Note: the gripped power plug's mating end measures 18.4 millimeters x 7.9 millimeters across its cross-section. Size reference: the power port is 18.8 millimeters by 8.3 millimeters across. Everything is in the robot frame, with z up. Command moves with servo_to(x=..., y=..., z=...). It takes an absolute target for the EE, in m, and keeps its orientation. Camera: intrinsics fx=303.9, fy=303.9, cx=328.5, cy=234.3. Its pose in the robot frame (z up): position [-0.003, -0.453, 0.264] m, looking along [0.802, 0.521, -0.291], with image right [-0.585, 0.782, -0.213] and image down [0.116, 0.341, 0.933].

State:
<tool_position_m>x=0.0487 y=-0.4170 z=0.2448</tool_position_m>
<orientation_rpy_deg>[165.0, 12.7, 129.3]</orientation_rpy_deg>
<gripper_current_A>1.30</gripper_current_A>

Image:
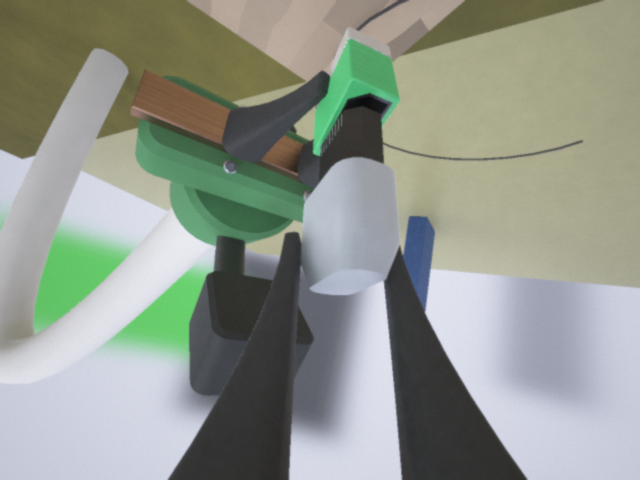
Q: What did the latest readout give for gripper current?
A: 1.30 A
